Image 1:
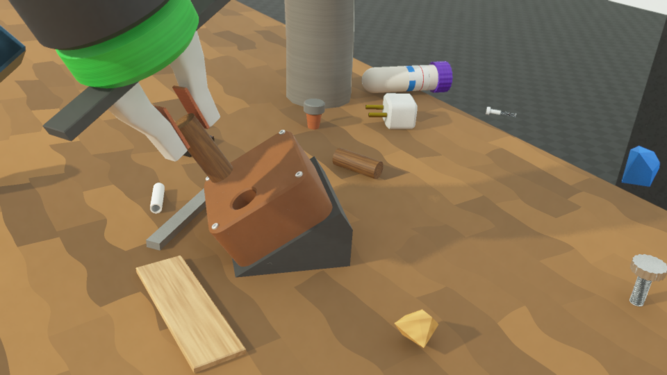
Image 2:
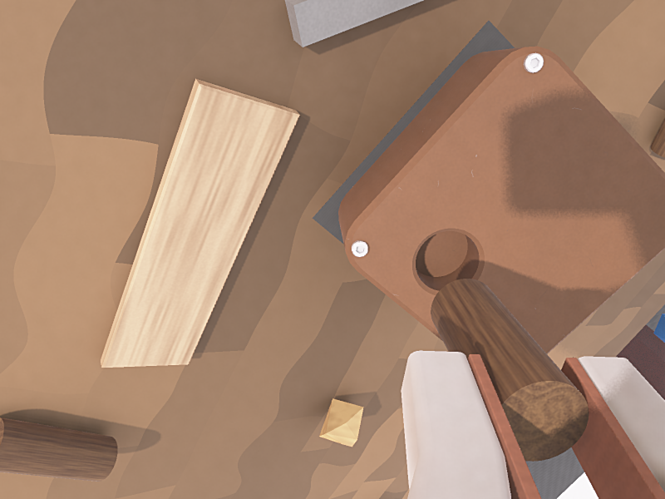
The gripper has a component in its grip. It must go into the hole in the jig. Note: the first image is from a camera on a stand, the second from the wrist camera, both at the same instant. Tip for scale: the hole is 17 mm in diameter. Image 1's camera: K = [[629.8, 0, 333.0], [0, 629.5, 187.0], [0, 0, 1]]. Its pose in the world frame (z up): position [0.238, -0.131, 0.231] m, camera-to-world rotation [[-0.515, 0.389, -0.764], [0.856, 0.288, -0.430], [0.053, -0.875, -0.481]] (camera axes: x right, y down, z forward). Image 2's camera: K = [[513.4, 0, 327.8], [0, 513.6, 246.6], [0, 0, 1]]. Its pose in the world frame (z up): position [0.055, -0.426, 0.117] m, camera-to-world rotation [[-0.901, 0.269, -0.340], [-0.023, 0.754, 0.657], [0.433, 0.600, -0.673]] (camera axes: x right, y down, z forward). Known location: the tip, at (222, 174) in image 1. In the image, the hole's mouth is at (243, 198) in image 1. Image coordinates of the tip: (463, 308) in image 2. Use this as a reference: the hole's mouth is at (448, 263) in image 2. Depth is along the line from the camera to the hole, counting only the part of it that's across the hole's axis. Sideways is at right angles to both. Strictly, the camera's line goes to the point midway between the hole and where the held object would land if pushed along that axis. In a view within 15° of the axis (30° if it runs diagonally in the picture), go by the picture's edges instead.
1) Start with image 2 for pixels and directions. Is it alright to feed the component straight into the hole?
No. Move the component 2 mm right and 2 mm toward the top of the picture. Then guide it straight in.
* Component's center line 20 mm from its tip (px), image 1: (202, 147)
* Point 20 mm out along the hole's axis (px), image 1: (224, 174)
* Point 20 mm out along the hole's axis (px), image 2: (471, 294)
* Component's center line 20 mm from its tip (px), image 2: (496, 356)
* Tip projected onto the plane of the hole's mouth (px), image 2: (438, 271)
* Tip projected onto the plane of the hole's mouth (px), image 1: (243, 201)
